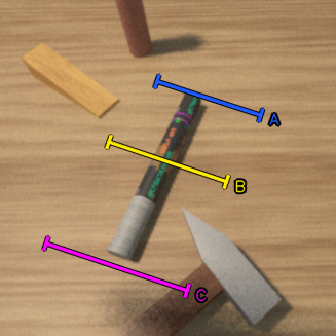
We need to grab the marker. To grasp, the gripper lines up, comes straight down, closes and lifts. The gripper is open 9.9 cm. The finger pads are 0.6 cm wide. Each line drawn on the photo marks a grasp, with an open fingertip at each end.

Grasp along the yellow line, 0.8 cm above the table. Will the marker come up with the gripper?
Yes.
